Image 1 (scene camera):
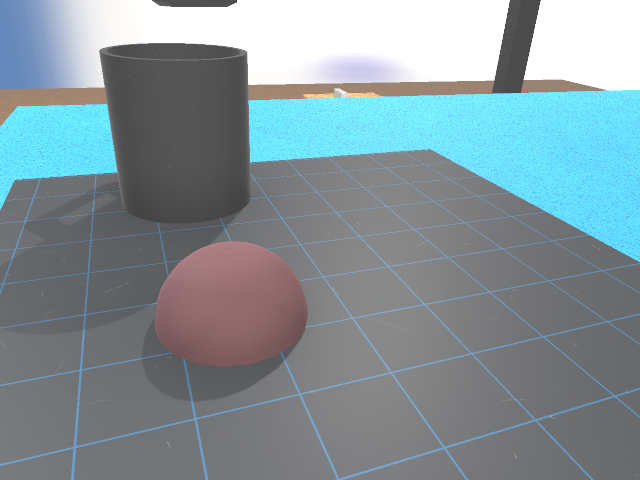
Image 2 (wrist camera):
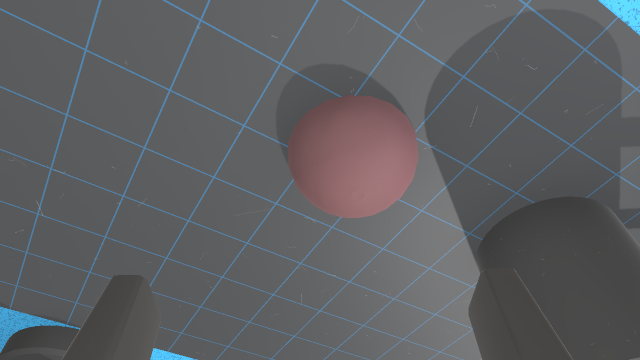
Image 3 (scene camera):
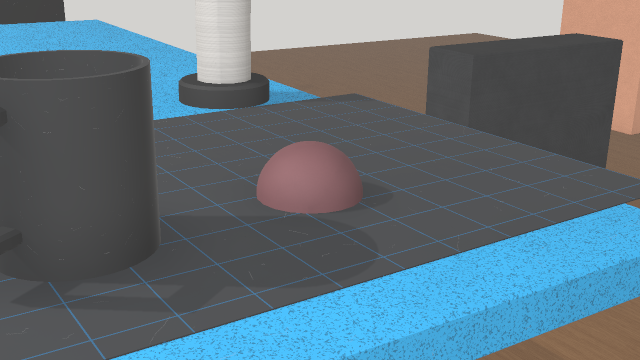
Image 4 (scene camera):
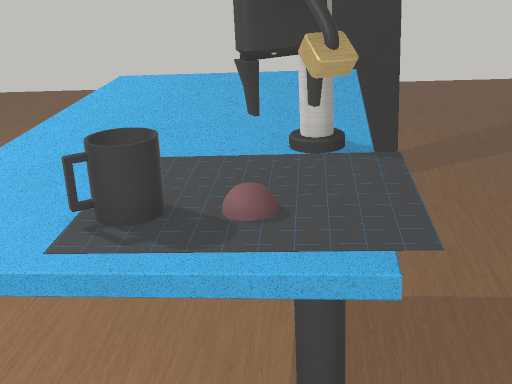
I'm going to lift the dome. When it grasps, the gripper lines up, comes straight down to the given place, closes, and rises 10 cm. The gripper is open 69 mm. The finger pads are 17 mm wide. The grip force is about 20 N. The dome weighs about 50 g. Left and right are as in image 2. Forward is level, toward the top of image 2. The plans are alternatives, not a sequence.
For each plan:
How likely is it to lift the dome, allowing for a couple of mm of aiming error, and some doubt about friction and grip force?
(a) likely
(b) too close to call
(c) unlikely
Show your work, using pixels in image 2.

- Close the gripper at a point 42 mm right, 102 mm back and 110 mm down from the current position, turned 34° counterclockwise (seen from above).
Open fingertips: (337, 264) and (446, 214)
Their height above the table: 22 mm
Way in: clear.
Between the pads: nothing. They close 14 mm to the side of it.
Answer: c

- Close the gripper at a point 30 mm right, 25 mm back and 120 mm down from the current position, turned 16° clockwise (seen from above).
Open fingertips: (305, 93) and (444, 127)
Their height above the table: 12 mm
Way in: clear.
The fingers overlap it by 11 mm from their tips.
They meet a corner or a slope.
That's too steep for friction to hold.
Answer: c
